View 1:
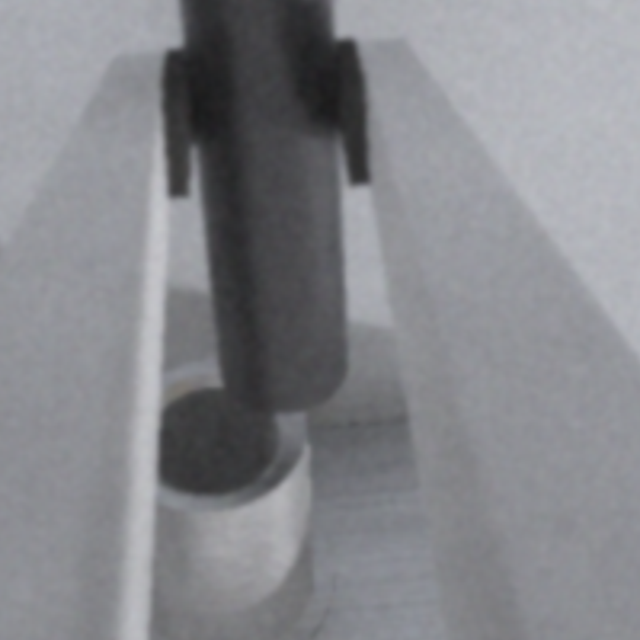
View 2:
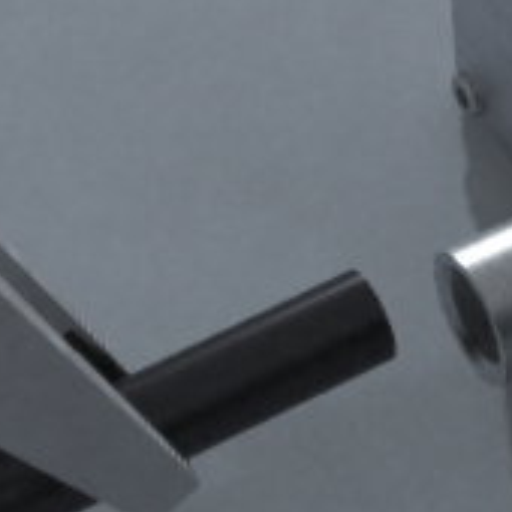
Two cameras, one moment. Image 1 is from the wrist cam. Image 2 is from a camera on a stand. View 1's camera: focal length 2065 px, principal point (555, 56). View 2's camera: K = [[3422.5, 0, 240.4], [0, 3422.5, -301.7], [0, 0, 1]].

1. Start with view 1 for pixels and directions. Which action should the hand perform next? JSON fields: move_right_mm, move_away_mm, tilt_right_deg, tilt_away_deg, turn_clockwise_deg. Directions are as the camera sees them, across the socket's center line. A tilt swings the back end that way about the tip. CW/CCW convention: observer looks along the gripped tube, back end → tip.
{"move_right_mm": -7.0, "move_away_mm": 0.0, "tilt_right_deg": 1, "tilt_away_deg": -1, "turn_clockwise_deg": 0}
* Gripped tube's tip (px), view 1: (284, 362)
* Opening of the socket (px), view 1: (213, 433)
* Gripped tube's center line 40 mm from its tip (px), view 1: (259, 36)
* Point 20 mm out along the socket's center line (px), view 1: (199, 296)
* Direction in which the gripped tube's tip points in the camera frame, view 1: [-0.04, 0.74, 0.67]
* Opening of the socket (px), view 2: (469, 319)
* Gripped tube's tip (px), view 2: (371, 314)
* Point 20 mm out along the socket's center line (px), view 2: (322, 386)
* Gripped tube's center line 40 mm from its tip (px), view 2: (75, 457)
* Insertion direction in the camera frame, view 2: [0.89, -0.34, 0.31]
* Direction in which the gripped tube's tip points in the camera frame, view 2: [0.88, -0.36, 0.31]
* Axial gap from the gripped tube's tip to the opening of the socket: 9.6 mm
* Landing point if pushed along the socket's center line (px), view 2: (440, 283)
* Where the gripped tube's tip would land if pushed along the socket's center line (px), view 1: (287, 425)
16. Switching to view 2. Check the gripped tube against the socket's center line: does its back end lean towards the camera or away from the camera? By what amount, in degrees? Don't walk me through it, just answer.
Away, 1 deg
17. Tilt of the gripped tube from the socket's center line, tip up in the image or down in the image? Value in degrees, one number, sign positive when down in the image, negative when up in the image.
-1
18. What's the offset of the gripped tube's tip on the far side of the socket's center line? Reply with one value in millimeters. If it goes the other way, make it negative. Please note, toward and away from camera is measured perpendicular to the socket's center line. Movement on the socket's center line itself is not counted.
4.5
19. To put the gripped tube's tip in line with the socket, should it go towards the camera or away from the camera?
Towards
